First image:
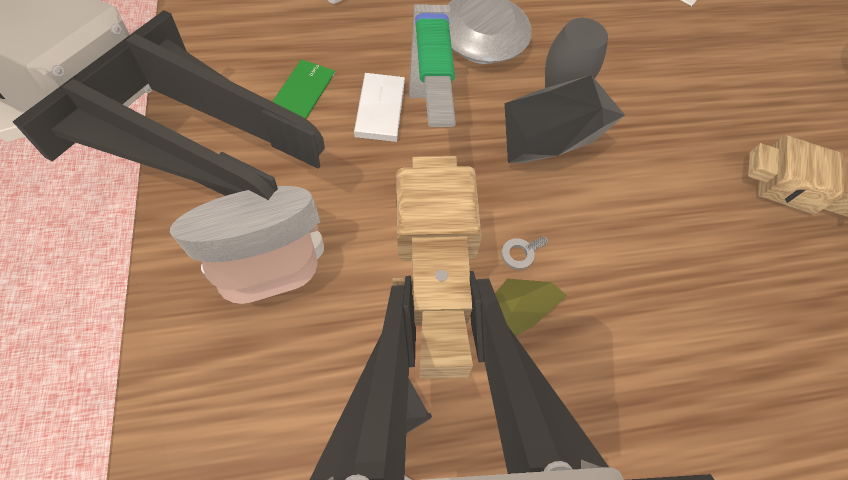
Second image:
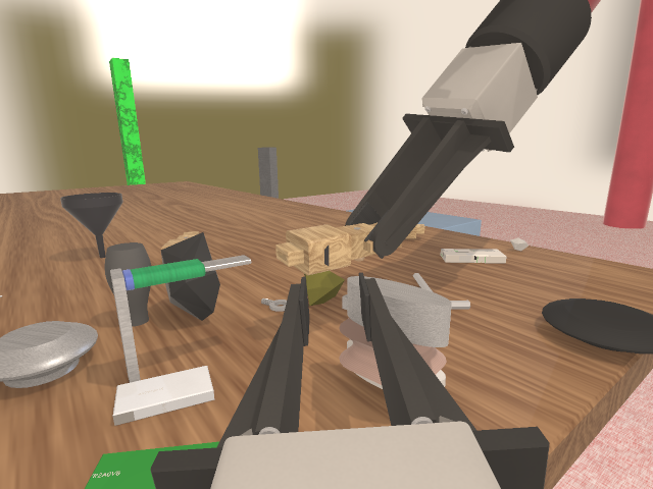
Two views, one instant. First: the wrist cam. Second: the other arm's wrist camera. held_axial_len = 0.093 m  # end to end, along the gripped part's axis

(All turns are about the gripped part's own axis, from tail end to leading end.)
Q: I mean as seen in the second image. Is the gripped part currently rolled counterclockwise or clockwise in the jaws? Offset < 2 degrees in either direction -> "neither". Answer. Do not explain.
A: counterclockwise
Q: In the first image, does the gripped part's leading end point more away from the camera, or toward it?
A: away
